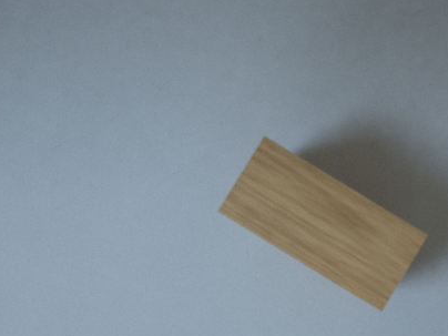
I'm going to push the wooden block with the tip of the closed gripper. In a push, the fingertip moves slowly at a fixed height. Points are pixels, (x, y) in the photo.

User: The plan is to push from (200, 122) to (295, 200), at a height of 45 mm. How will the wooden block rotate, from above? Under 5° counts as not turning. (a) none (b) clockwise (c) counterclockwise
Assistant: a
